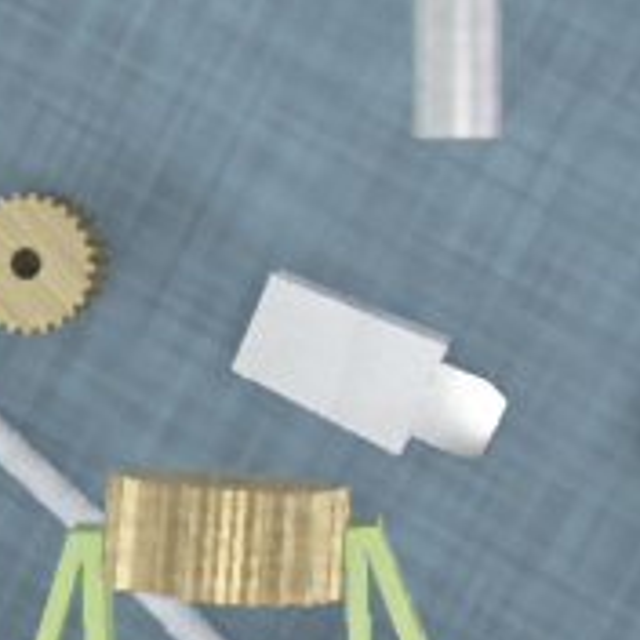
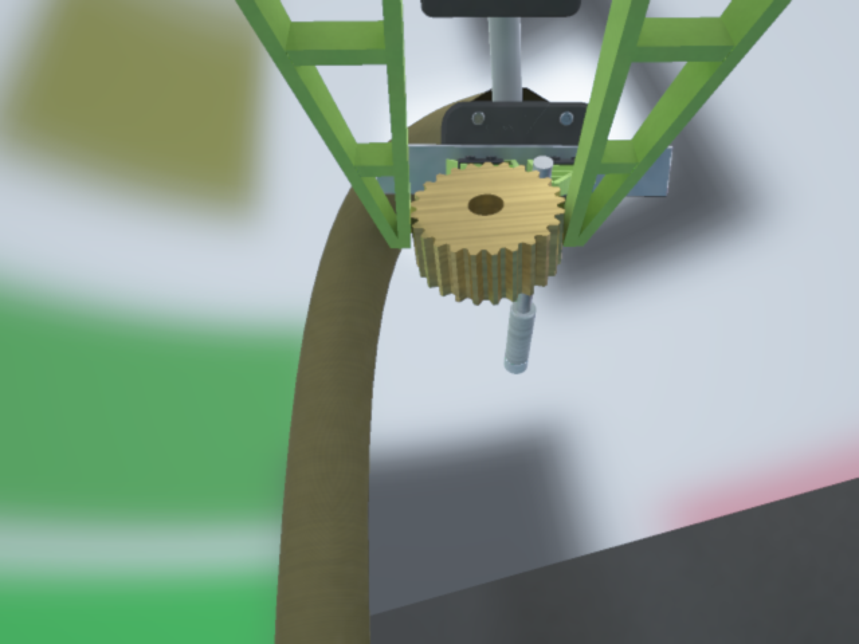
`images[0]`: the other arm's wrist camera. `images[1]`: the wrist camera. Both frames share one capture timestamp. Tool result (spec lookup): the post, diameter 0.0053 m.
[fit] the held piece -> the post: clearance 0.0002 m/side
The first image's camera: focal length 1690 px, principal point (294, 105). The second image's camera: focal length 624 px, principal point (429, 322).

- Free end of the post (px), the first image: (457, 137)
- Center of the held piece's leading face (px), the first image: (229, 480)
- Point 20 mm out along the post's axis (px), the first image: (458, 472)
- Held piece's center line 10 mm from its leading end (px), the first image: (221, 584)
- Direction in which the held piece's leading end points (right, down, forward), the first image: [0.07, -0.99, 0.14]
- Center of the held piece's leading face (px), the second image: (487, 255)
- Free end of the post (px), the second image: (543, 162)
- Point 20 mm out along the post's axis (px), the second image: (552, 95)
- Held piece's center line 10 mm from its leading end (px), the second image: (485, 205)
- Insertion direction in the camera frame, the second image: [0.03, 0.61, 0.79]
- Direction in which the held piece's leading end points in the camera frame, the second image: [0.10, 0.69, 0.72]
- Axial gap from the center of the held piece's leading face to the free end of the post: 32.9 mm
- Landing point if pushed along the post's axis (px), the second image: (481, 365)
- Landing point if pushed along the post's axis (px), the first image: (229, 145)
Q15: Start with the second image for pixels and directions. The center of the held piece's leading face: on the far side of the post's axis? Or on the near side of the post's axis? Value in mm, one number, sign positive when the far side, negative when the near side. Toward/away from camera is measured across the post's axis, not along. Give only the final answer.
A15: -67.1
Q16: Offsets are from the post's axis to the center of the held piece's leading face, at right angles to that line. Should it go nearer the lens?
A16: No
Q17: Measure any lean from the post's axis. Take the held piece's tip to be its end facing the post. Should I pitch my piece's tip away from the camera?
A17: Yes.
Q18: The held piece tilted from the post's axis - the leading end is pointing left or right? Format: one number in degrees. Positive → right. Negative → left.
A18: +5
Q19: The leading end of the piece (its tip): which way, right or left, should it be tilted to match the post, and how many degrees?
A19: Left, 5°
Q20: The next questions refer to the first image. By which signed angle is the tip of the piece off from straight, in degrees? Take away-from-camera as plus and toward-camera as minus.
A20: +6°
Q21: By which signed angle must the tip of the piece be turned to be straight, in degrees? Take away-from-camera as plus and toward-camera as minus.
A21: -6°
